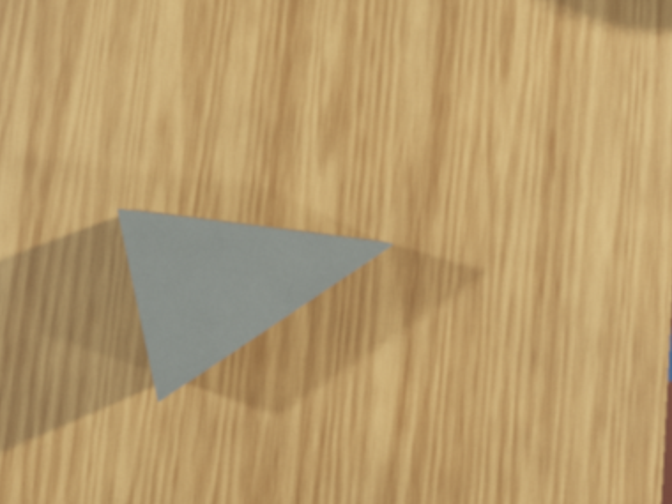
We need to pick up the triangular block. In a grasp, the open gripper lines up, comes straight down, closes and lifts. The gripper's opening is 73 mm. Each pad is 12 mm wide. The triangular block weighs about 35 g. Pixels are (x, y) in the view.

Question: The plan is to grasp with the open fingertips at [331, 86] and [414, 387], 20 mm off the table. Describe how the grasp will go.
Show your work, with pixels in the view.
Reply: Way in: clear.
The fingers overlap it by 9 mm from their tips.
Width at the pads: 5 mm
Once gripped, the pads press on it about 20° from head-on.
Weight: about 35 g
Center of mass: [226, 279], 35 mm horizontally from the middle of where it's gripped
The pads can hold that.
Answer: It's held firmly, and lifts cleanly.
